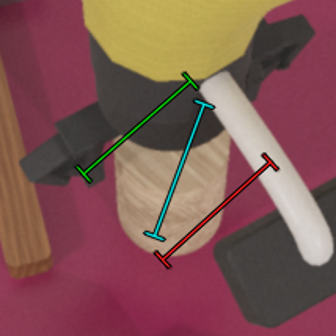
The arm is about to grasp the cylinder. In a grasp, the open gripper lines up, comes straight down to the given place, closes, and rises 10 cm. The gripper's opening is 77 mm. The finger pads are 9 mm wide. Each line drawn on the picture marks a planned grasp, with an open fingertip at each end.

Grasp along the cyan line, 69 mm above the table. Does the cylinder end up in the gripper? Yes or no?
Yes
